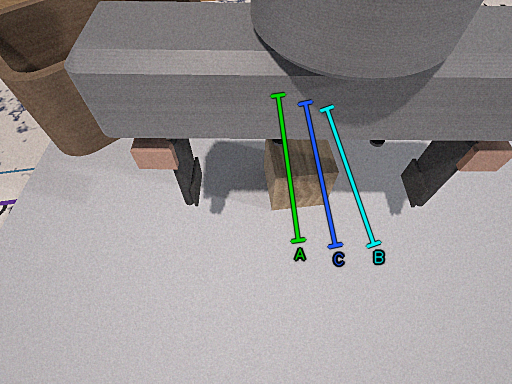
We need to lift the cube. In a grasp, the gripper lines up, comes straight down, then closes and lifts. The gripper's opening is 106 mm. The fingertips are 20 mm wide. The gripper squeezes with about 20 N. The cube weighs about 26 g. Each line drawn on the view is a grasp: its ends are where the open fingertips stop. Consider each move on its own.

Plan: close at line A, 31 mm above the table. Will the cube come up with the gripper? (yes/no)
yes

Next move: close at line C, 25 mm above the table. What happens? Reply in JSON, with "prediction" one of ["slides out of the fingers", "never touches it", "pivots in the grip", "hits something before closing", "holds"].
{"prediction": "holds"}
